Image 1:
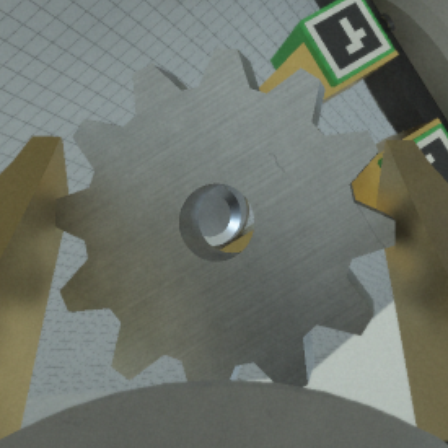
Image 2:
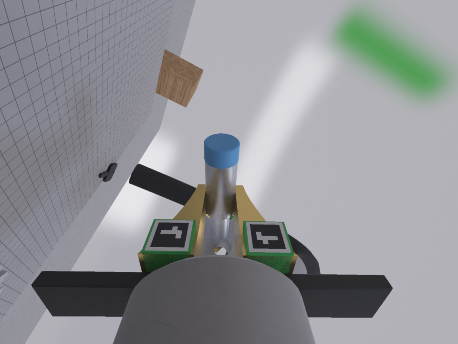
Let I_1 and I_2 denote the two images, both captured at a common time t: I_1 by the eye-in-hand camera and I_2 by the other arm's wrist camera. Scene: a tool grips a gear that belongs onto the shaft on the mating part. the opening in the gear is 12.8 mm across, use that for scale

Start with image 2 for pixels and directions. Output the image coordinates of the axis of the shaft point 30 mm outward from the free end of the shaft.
(218, 257)
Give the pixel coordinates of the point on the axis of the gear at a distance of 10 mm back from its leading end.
(220, 252)
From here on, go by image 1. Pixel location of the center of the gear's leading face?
(231, 217)
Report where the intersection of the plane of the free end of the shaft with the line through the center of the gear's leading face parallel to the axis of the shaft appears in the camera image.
(231, 215)
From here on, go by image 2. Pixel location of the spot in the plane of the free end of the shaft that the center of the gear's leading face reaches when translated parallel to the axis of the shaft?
(222, 239)
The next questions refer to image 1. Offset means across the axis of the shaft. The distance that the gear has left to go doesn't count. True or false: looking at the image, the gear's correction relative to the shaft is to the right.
False
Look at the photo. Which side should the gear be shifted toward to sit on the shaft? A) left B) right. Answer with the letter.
A
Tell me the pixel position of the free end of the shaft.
(209, 215)
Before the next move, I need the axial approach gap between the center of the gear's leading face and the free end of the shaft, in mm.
9.7 mm
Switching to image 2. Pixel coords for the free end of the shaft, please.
(219, 234)
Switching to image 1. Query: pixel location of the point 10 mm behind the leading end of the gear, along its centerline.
(221, 220)
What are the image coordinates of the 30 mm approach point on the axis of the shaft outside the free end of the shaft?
(206, 223)
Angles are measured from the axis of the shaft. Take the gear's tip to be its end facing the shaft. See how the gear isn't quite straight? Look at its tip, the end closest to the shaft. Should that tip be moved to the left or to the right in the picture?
Left
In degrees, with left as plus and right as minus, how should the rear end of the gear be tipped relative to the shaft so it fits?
-11°
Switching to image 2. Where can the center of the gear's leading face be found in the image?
(222, 247)
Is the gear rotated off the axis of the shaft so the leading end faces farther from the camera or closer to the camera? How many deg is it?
closer, 10°
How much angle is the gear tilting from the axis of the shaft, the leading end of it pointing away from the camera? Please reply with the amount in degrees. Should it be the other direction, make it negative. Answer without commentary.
-10
